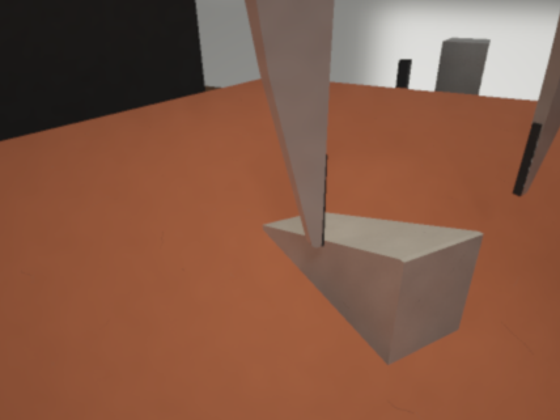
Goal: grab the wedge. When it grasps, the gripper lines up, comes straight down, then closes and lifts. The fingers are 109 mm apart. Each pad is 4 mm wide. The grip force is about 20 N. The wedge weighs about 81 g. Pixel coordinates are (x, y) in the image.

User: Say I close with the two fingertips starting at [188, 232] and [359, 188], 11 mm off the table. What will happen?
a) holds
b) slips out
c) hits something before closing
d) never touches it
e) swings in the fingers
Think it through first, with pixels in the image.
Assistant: Way in: clear.
Between the pads: nothing. They close 6 mm short of it.
Answer: d
